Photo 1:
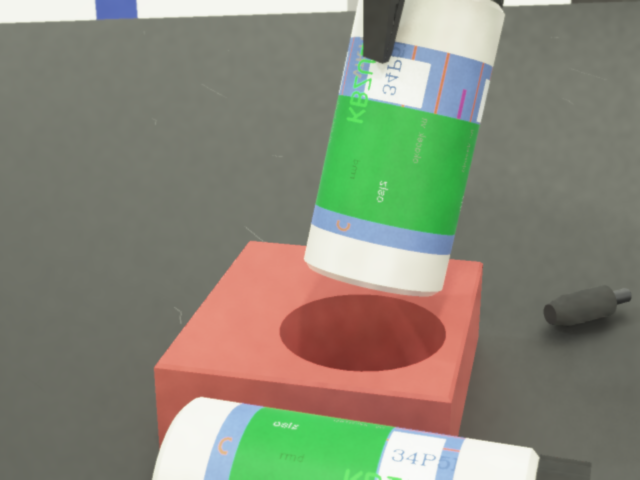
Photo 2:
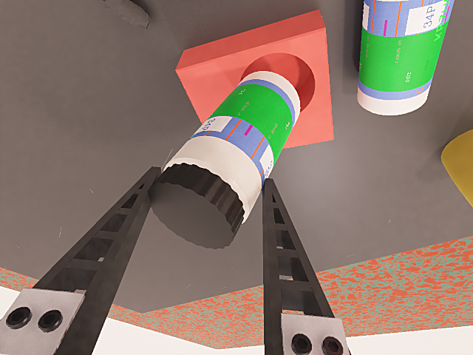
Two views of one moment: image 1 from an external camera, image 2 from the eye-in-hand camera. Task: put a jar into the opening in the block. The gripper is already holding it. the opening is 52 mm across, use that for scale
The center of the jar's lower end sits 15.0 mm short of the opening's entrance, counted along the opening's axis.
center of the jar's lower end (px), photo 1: x=371, y=279
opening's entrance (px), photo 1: x=362, y=330
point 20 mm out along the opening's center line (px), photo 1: x=363, y=271
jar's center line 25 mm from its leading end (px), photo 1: x=388, y=201
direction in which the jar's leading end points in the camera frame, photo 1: [-0.21, 0.97, 0.12]
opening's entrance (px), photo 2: x=276, y=90
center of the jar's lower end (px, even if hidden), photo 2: x=267, y=102
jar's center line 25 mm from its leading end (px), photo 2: x=253, y=123
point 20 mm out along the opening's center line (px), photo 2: x=277, y=107
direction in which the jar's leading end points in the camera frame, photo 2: [0.40, -0.66, 0.63]
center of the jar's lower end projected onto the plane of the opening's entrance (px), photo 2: x=267, y=90
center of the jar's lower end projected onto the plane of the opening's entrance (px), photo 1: x=370, y=322
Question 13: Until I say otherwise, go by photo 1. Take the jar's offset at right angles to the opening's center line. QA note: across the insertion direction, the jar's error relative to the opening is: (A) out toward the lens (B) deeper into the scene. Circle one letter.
B
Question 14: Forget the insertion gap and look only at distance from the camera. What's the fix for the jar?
Move it toward the camera.
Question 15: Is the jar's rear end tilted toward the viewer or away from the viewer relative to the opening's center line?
away
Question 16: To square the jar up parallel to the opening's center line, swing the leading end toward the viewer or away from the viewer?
away
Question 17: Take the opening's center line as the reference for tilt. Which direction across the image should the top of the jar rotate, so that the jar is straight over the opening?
Left
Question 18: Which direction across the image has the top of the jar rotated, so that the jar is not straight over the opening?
Right
